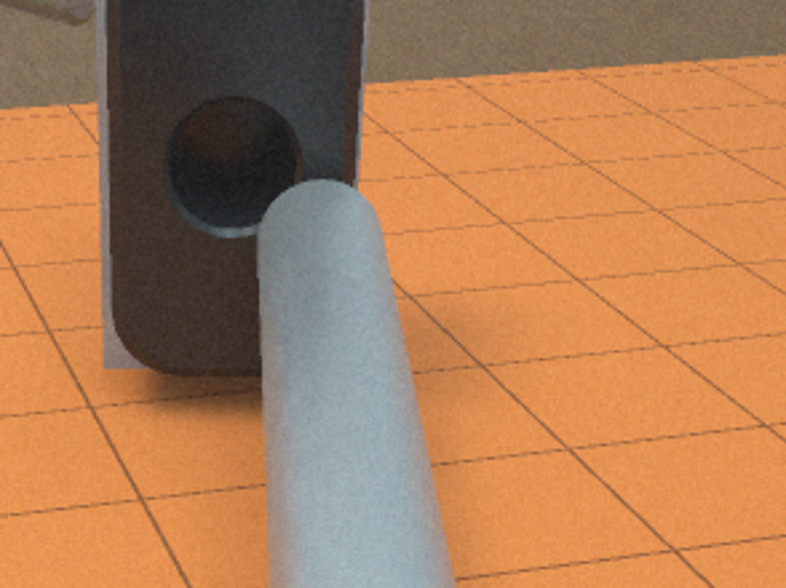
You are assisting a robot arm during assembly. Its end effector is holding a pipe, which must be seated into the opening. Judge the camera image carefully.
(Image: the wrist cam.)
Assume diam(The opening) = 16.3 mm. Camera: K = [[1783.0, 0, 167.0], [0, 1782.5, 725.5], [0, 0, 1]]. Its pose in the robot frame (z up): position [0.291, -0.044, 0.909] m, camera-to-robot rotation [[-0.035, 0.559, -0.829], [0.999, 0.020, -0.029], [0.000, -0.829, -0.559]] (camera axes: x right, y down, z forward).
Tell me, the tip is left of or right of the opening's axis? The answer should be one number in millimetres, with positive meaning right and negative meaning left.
9.9
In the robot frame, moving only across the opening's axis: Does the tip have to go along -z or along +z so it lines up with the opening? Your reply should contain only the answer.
+z
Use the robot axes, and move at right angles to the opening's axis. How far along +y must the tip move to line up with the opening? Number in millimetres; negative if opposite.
-11.3
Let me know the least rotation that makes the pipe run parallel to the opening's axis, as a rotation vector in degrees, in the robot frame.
[0, 0, 1]
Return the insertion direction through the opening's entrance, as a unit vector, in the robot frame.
[-1.00, -0.02, 0.00]
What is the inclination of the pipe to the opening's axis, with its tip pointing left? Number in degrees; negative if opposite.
-1
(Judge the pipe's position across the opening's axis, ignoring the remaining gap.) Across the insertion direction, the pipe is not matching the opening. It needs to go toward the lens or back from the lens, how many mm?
Toward the lens, 10.2 mm.
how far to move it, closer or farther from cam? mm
closer, 10.2 mm
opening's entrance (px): (233, 168)
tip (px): (319, 241)
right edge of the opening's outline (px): (296, 158)
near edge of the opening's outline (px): (224, 103)
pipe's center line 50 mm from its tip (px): (338, 401)
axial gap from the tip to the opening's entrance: 2.8 mm
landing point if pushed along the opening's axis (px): (318, 234)
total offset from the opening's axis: 14.2 mm
